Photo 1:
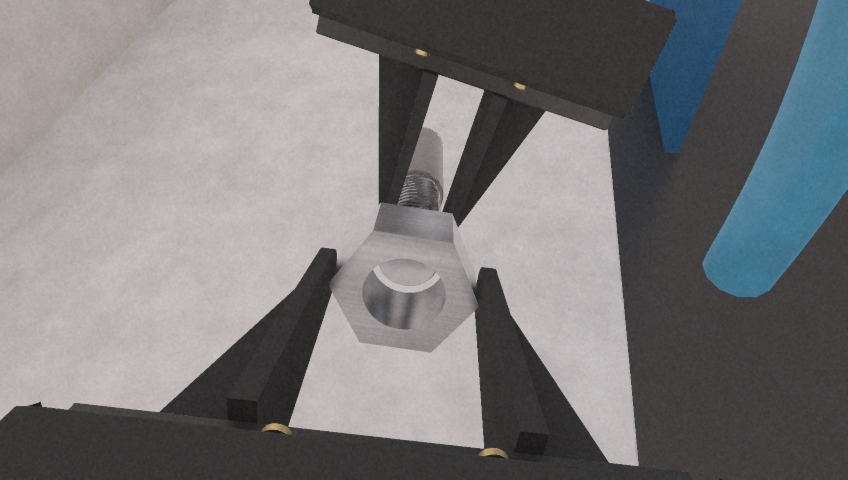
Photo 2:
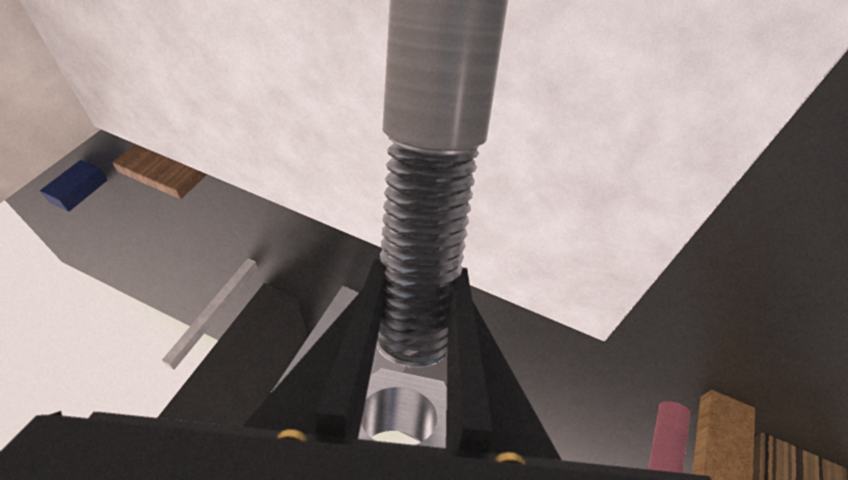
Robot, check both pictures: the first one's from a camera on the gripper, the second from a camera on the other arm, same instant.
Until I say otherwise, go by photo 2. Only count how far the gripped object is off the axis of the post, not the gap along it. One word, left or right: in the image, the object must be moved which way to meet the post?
right

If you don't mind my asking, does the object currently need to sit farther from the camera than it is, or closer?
farther

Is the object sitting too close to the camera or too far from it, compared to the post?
Too close

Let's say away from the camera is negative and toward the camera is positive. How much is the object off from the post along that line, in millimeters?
+10 mm
